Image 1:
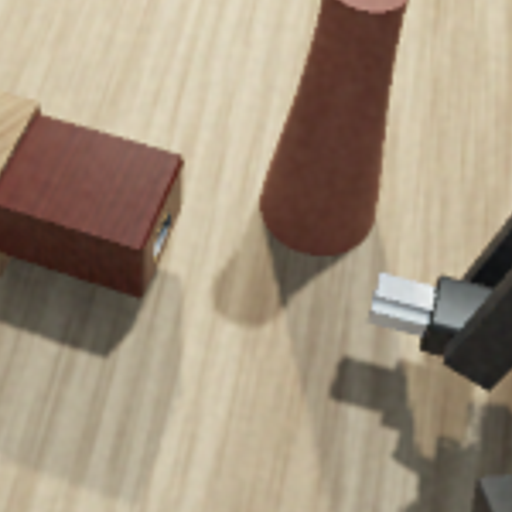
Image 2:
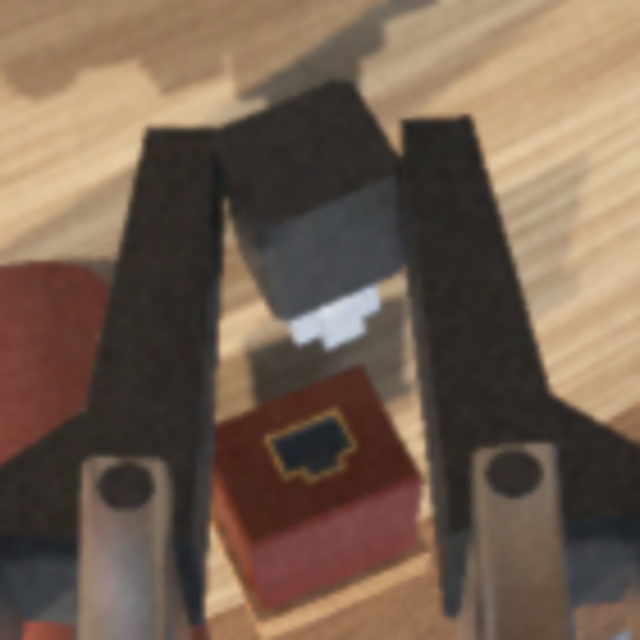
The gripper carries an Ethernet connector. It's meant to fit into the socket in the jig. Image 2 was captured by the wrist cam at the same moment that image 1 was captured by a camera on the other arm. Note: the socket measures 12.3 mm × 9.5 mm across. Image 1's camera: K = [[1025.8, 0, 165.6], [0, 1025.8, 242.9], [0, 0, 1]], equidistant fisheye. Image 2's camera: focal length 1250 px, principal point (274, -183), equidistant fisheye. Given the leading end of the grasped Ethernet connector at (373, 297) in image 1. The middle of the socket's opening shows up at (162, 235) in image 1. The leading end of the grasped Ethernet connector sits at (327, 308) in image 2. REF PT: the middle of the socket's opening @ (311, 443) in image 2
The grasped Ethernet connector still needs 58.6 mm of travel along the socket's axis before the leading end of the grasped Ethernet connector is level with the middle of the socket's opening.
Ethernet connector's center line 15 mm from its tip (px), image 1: (429, 312)
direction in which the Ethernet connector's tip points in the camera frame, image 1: [-0.96, -0.26, 0.15]
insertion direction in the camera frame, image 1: [-0.94, -0.29, 0.17]
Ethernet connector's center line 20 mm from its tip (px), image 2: (316, 233)
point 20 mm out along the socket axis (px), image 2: (307, 398)
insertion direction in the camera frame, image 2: [0.05, 0.77, 0.64]
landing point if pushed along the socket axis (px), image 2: (334, 462)
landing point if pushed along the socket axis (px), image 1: (159, 231)
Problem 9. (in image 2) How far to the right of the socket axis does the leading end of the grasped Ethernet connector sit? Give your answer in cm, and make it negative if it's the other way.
0.38
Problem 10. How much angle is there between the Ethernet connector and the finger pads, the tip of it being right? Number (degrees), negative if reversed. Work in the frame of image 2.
3.3
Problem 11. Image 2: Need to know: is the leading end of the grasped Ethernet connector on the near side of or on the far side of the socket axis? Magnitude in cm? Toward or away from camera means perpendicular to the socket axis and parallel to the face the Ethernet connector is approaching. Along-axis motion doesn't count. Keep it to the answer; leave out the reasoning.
0.39 cm to the near side
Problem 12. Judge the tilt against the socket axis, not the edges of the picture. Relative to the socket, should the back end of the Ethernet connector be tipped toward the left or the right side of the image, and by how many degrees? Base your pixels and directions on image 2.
Toward the right side, 2.5 degrees
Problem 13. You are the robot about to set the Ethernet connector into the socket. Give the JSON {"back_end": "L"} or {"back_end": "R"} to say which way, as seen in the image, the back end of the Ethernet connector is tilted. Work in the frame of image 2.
{"back_end": "L"}
